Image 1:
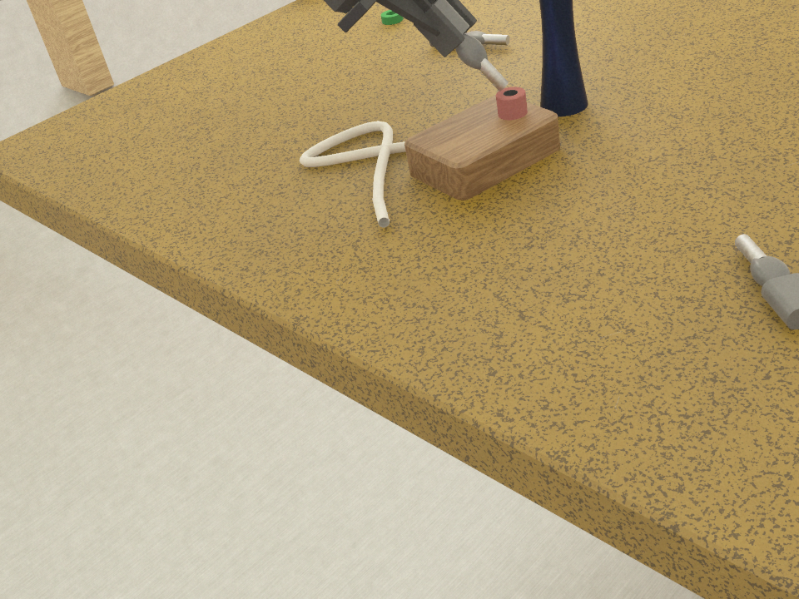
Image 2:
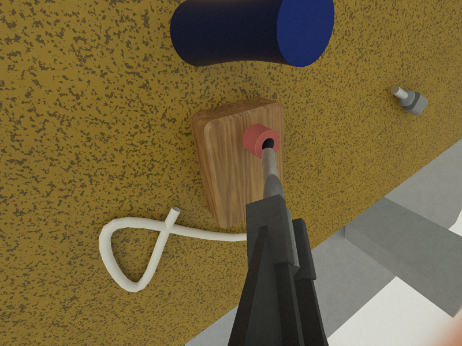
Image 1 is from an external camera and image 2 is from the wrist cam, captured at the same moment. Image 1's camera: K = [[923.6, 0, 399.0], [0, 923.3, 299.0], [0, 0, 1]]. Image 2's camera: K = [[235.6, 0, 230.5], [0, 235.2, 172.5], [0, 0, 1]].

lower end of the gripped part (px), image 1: [503, 87]
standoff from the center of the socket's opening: 3.5 mm
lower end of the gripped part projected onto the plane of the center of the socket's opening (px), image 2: [263, 149]
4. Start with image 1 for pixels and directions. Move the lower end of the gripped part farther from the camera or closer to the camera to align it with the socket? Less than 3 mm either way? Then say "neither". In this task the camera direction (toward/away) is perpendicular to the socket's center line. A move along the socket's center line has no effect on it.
neither
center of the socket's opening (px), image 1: [510, 92]
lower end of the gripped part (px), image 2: [267, 152]
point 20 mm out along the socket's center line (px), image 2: [294, 159]
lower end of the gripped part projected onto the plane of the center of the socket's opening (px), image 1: [504, 92]
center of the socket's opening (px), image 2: [268, 145]
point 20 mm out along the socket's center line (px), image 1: [506, 58]
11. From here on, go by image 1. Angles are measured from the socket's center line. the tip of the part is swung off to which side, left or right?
right
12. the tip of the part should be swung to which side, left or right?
left
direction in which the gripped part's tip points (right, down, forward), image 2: [0.01, -0.79, 0.61]
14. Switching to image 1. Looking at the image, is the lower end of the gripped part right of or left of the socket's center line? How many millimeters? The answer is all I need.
left, 3.2 mm
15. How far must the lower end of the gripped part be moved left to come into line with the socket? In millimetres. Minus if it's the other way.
-3.2
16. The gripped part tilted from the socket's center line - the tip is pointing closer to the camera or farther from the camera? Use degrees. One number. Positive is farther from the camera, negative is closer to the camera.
-11
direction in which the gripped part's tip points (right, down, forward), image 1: [0.70, 0.67, 0.25]
